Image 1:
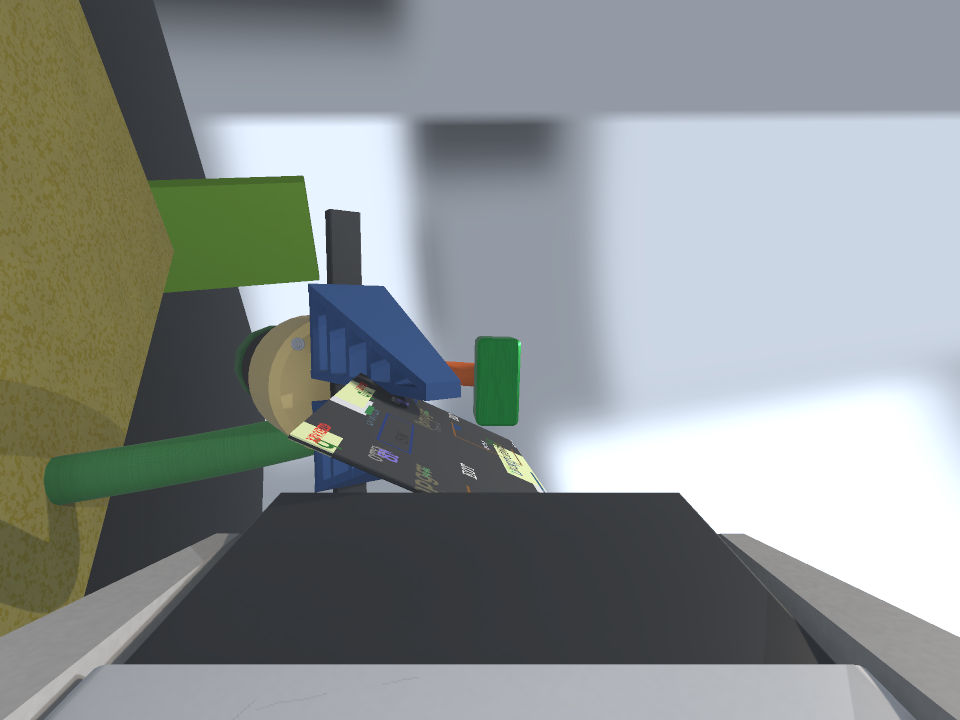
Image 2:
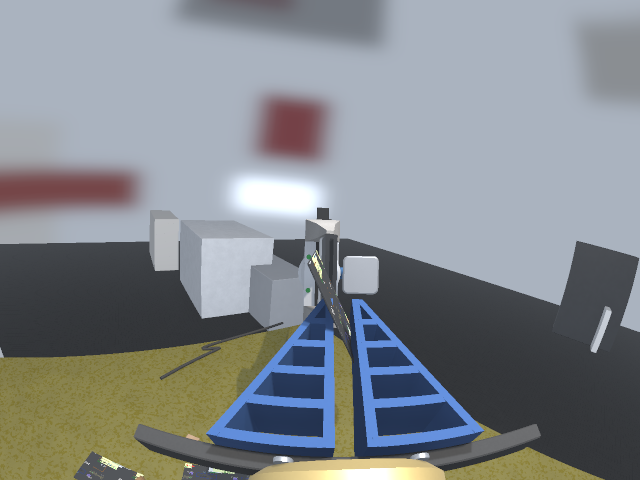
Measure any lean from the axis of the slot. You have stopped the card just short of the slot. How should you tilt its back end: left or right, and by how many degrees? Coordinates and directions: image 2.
Right, 5°

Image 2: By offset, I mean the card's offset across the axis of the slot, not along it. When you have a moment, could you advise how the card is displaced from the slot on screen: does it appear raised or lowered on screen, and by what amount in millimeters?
Lowered, 4.9 mm

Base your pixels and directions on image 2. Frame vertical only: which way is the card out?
Toward the bottom

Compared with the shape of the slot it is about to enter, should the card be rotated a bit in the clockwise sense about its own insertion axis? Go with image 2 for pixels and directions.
Yes

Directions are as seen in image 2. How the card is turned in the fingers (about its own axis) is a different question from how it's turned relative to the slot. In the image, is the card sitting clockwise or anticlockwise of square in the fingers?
anticlockwise

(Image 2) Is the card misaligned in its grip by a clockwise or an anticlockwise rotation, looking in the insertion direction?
Anticlockwise

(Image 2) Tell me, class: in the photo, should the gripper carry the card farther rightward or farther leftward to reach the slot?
It should carry it farther leftward.

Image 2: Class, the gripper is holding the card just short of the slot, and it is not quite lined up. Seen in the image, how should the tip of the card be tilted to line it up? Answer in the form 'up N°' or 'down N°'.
down 6°
